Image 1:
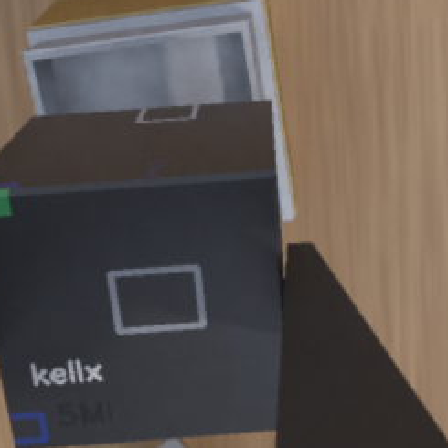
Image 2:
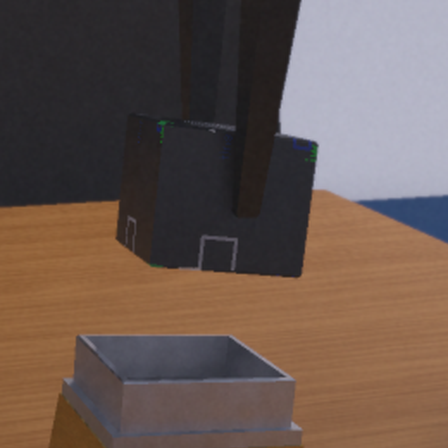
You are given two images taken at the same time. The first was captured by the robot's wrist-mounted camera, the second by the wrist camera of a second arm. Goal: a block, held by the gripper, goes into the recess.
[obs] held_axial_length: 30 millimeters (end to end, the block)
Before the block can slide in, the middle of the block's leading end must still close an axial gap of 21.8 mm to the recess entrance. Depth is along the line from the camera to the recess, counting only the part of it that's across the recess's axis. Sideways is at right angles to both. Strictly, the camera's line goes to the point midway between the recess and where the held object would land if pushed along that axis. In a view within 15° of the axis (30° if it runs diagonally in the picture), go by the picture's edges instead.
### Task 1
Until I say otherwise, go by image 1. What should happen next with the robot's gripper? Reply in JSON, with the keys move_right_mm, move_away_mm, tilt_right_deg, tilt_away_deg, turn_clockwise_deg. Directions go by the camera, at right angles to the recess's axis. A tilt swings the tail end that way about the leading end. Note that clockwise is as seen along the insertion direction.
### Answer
{"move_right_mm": -6.0, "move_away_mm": -1.9, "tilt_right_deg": -2, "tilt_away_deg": -1, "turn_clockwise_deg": -4}
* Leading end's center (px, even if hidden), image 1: [166, 215]
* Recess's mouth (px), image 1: [156, 146]
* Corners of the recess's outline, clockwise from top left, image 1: [31, 60], [241, 31], [272, 227], [77, 253]
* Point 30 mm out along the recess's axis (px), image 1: [123, 209]
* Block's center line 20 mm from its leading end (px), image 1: [149, 278]
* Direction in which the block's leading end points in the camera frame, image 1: [-0.04, -0.32, 0.95]
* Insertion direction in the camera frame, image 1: [-0.01, -0.29, 0.96]
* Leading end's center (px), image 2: [205, 259]
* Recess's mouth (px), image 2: [183, 356]
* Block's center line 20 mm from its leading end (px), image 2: [215, 172]
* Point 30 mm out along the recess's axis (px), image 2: [194, 226]
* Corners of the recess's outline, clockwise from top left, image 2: [84, 336], [228, 336], [286, 377], [129, 380]
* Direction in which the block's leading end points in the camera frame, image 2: [-0.14, 0.97, 0.20]
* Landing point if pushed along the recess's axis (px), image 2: [197, 351]
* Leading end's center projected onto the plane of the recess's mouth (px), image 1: [183, 169]
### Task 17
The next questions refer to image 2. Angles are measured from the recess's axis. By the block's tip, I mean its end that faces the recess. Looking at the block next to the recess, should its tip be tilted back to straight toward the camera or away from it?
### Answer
Its tip should be tilted back away from the camera.
